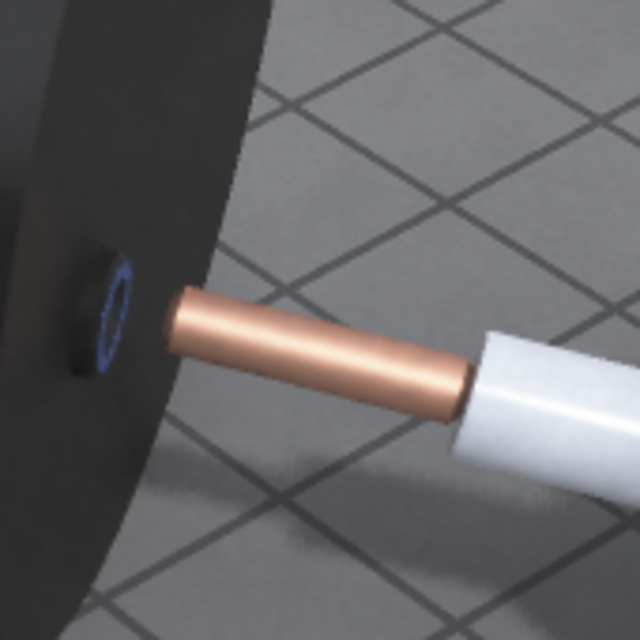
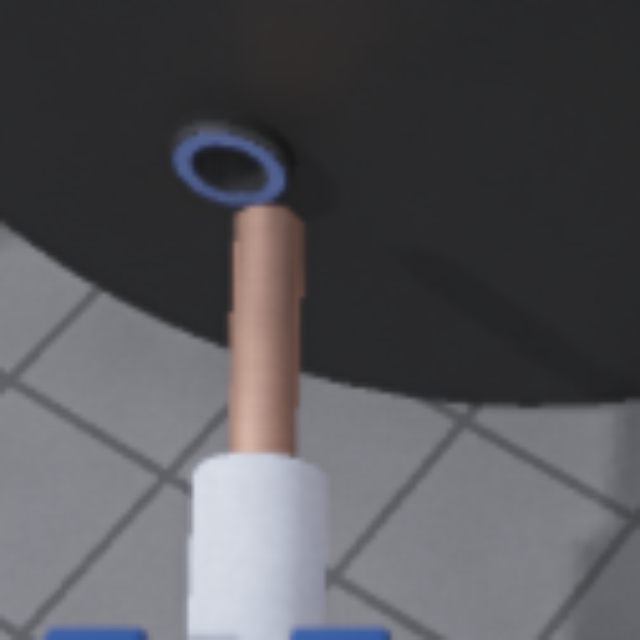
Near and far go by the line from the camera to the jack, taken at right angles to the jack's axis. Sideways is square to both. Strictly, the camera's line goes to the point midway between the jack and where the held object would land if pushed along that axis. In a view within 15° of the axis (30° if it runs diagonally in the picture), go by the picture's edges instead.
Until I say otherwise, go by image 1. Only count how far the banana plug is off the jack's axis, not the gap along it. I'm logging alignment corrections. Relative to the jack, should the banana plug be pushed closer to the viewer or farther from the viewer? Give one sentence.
It should be pushed closer to the viewer.
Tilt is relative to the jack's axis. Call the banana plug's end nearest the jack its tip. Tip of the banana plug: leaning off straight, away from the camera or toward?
Toward
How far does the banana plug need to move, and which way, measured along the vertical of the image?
0.7 mm toward the bottom
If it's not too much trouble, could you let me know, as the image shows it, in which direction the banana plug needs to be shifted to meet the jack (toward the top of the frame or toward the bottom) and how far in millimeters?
Toward the bottom of the frame, 0.7 mm
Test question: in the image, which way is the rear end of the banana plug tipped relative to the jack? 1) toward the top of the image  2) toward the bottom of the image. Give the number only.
2
